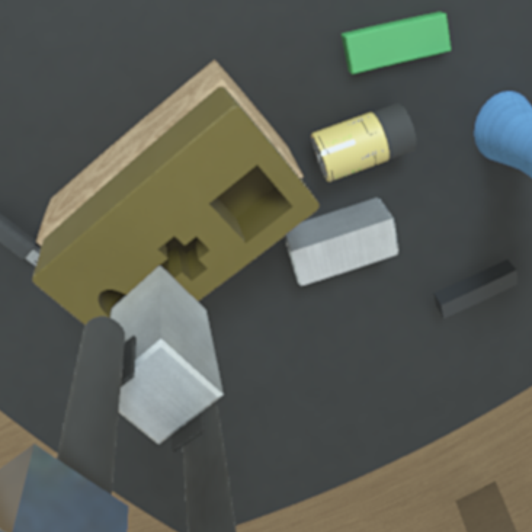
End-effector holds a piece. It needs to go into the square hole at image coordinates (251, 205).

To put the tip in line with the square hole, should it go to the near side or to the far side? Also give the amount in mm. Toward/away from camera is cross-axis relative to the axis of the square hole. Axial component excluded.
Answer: near side, 17 mm

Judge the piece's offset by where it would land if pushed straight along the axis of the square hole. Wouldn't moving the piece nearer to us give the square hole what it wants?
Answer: Yes

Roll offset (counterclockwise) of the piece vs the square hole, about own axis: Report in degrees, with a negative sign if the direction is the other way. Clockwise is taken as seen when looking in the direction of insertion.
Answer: 2

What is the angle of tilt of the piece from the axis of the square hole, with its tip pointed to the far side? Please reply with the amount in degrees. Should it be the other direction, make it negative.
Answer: 13

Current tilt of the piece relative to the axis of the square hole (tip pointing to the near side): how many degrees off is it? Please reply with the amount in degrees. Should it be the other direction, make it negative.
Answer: -13
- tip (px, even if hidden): (159, 308)
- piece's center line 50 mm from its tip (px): (159, 377)
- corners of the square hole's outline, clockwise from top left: (208, 203), (257, 164), (293, 206), (246, 243)
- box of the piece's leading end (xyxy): [117, 268, 201, 345]
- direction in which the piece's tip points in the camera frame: [0.00, -0.25, 0.97]
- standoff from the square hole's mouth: 29 mm
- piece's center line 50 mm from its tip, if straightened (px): (167, 406)
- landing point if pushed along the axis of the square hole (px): (155, 267)
